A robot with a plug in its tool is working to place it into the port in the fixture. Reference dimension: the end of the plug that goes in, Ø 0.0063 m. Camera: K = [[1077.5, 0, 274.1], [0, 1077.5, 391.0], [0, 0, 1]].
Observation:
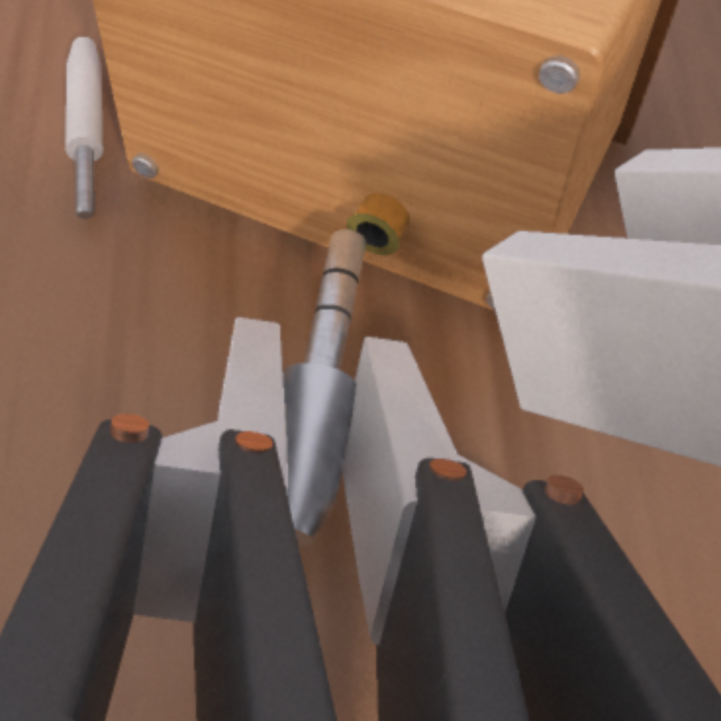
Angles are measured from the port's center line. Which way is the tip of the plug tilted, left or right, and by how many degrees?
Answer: Left, 16 degrees
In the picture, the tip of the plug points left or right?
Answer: left
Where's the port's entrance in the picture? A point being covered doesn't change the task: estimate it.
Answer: [372, 234]
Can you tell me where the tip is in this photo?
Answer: [349, 236]
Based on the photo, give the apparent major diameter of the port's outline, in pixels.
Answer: 36 px
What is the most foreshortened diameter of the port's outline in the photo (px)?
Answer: 21 px
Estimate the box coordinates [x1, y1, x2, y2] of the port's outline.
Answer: [356, 221, 389, 247]
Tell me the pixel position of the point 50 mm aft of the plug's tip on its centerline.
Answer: [295, 492]
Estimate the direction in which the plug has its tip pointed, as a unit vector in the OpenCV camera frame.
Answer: [0.20, -0.88, 0.43]
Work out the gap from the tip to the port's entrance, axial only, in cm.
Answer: 0.3 cm
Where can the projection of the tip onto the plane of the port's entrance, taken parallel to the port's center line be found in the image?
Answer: [357, 222]
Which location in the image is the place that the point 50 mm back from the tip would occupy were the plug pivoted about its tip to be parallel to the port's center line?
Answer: [216, 459]
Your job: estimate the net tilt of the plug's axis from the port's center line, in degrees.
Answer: 16 deg
